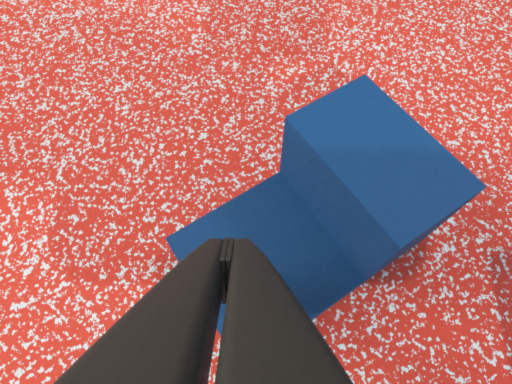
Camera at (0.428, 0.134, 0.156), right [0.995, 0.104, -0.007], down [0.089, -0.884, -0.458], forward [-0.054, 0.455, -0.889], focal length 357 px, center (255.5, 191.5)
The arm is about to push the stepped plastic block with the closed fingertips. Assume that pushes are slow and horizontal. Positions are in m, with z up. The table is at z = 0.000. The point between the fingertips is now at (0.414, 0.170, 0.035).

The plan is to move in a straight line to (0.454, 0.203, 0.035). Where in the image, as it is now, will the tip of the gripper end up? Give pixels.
(344, 183)

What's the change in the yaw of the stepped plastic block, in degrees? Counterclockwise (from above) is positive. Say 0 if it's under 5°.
0
